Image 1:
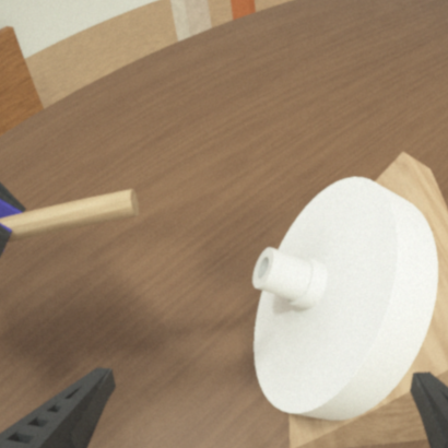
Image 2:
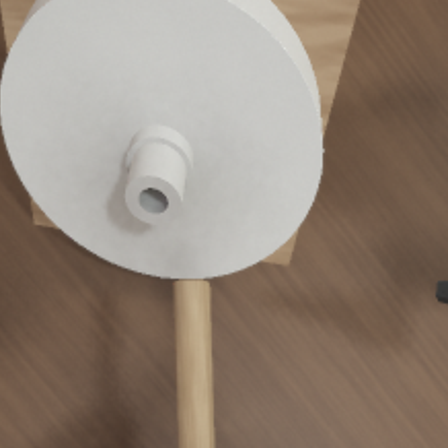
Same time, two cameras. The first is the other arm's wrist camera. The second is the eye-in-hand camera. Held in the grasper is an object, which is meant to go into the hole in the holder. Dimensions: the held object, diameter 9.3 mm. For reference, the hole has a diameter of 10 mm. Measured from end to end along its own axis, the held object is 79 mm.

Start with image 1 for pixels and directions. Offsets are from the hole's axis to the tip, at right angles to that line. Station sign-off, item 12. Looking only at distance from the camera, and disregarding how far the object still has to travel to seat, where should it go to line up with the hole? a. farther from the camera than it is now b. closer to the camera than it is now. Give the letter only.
a
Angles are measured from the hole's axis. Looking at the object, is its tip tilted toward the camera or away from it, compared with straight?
toward
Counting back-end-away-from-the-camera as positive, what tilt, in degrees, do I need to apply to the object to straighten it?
-20 degrees
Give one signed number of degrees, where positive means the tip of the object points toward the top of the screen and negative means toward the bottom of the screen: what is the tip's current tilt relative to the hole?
29
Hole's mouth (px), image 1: (263, 267)
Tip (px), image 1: (134, 202)
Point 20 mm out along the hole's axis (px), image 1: (221, 252)
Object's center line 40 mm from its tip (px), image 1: (32, 224)
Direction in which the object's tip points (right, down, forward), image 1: [0.99, -0.15, 0.07]
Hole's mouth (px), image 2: (153, 201)
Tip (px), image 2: (191, 283)
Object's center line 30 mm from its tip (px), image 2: (195, 401)
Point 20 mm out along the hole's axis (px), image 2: (146, 240)
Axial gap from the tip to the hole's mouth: 62.9 mm
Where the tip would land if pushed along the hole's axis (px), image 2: (207, 142)
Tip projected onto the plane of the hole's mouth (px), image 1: (294, 263)
